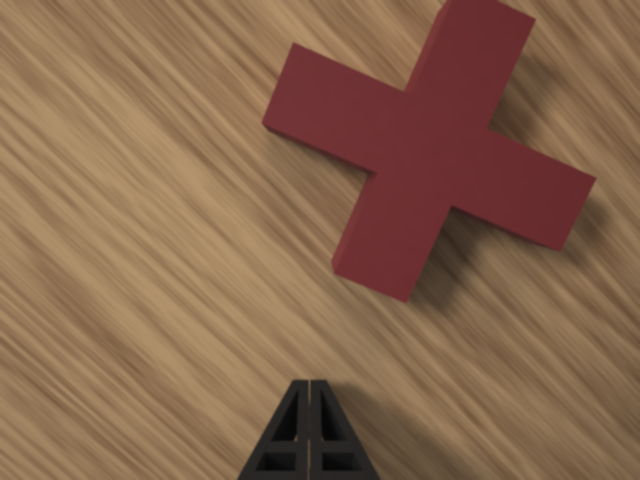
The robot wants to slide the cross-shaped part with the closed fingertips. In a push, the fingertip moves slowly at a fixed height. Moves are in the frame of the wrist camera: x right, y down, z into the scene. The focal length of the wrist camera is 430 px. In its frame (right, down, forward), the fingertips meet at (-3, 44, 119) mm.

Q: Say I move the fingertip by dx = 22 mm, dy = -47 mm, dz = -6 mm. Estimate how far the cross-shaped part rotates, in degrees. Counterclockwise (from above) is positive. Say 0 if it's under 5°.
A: 0
